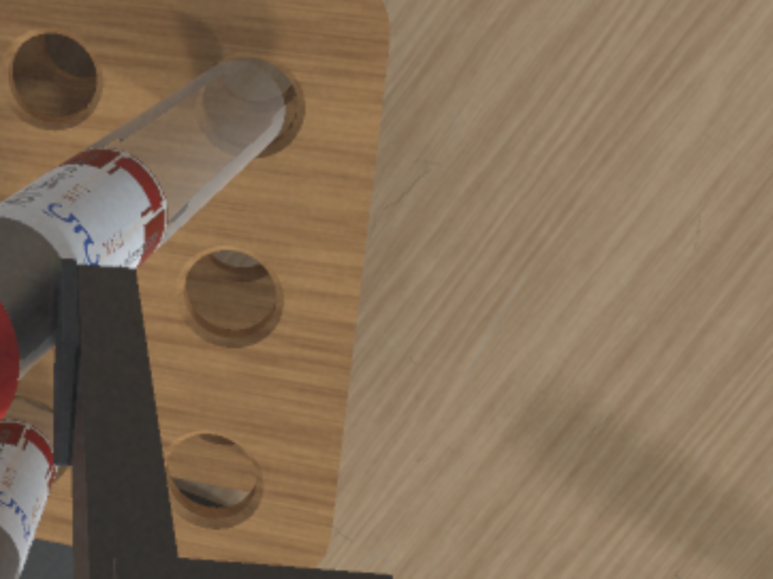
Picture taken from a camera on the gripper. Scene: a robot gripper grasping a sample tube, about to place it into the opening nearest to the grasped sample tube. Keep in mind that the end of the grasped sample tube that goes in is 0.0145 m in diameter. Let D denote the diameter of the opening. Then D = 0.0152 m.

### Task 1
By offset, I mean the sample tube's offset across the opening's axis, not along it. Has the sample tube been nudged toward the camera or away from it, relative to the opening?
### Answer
Toward it
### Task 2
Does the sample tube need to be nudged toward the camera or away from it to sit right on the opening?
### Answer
Away from it
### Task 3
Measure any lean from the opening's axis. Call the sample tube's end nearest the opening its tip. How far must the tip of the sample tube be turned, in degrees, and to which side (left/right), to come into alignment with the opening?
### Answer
13 degrees, left
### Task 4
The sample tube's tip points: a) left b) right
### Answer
b
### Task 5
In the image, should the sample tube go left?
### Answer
No
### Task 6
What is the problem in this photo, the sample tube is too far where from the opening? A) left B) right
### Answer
A
